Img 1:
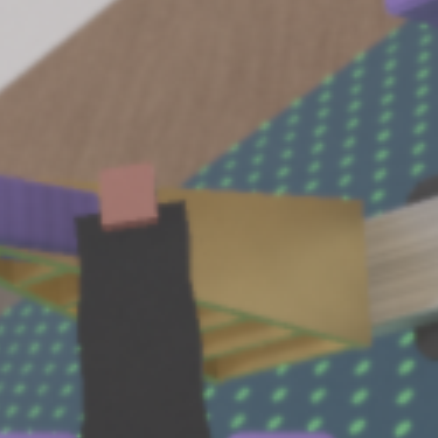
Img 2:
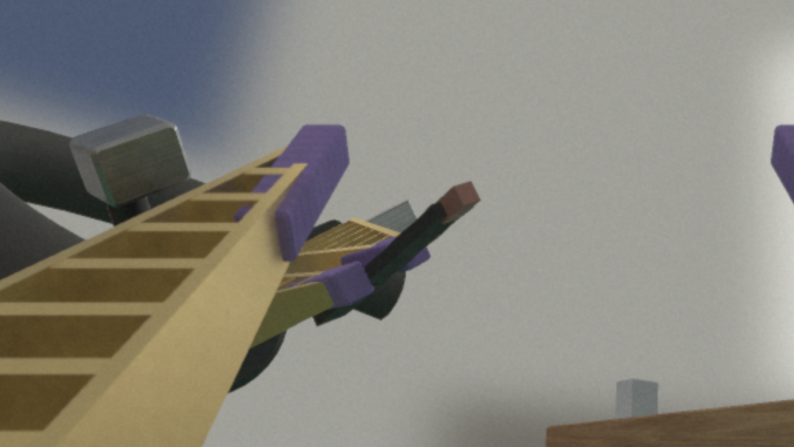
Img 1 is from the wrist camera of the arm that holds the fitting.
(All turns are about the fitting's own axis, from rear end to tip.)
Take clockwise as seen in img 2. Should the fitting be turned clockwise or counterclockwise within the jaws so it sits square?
Counterclockwise
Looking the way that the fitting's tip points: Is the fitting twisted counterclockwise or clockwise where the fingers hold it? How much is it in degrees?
8 degrees counterclockwise
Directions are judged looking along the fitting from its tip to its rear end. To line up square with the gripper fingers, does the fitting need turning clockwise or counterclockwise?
Counterclockwise
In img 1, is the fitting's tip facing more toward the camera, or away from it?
Away
